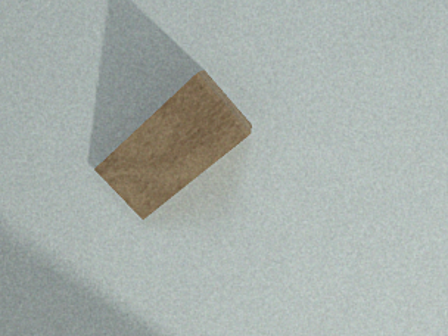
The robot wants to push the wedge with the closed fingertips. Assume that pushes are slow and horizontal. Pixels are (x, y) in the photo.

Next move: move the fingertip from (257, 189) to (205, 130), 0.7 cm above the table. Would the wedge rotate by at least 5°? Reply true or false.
true
